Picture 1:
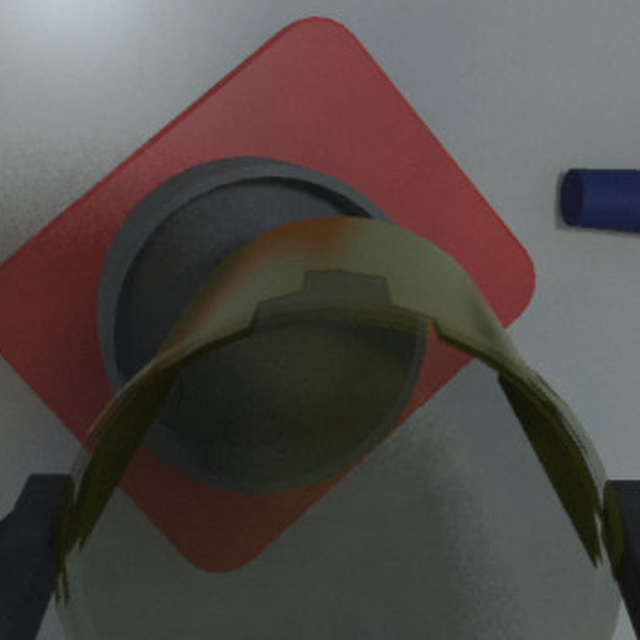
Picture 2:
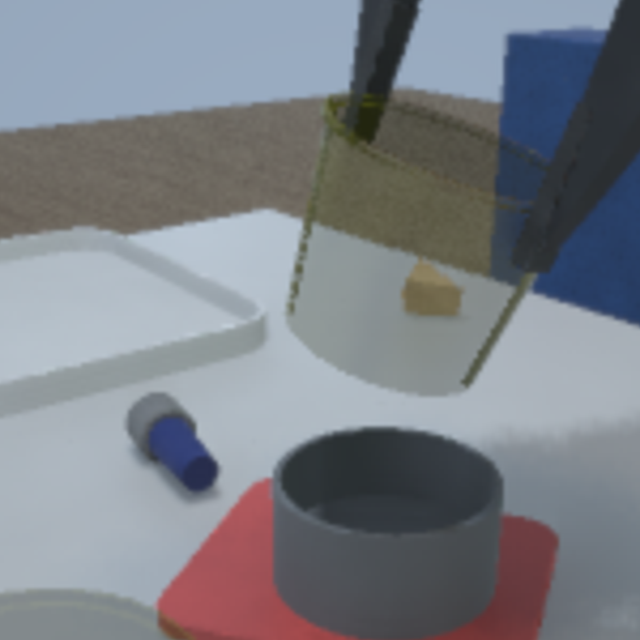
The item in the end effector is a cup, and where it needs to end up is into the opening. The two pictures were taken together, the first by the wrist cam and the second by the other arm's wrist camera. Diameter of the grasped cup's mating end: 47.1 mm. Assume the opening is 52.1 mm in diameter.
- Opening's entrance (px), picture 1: (269, 329)
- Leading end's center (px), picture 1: (338, 372)
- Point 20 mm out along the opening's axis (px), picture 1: (291, 354)
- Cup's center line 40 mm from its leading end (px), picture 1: (337, 528)
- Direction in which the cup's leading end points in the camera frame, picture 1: [0.01, -0.24, 0.97]
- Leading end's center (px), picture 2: (381, 341)
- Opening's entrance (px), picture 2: (387, 477)
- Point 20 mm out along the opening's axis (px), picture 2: (390, 402)
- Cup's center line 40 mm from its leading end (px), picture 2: (441, 183)
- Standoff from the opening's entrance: 34 mm
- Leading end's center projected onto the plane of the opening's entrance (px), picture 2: (376, 470)
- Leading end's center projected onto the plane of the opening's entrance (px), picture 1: (293, 327)
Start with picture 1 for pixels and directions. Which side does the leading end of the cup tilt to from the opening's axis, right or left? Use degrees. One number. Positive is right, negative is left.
12.9
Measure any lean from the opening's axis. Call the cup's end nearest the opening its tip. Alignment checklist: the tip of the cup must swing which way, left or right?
left
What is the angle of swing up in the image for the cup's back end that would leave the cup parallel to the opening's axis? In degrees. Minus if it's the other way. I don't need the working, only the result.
12.3
